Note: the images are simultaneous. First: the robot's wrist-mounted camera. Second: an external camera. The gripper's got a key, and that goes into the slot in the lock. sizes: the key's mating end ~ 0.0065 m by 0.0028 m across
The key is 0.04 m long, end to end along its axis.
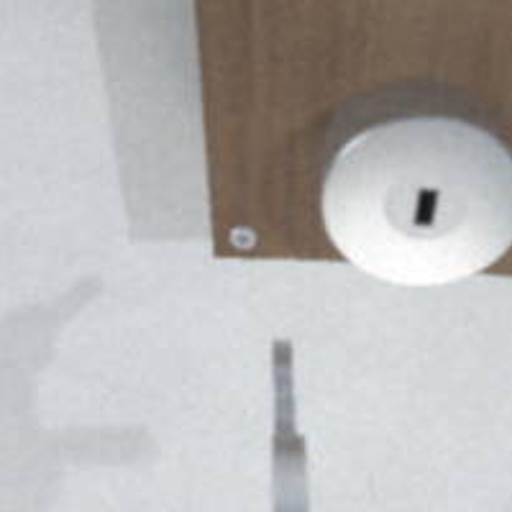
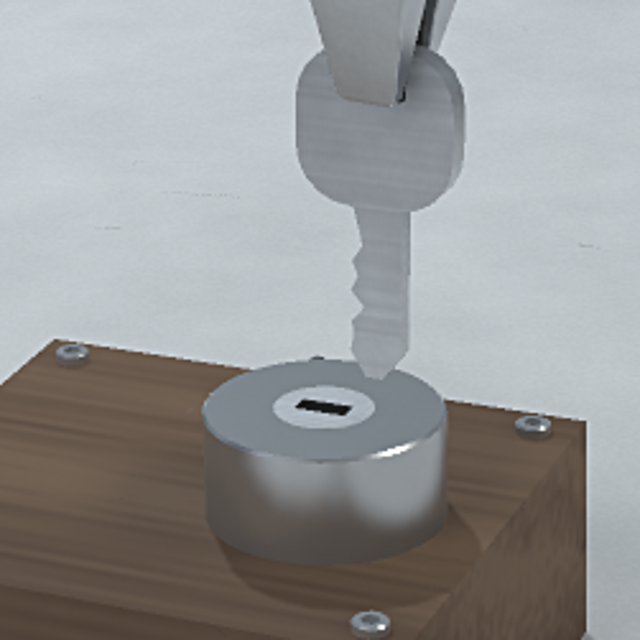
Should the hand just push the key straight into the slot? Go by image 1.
No. Tilt the key's rear end 3 degrees left, pivoting on its leading end. Shift the key 22.3 mm right and 12.1 mm towards the camera. Then guide it straight in.
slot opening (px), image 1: (426, 207)
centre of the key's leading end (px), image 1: (281, 344)
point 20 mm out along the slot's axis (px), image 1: (445, 294)
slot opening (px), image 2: (323, 407)
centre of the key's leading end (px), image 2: (378, 374)
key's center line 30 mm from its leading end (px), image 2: (379, 125)
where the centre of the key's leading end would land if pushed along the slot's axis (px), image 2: (380, 494)
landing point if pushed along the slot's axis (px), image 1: (283, 278)
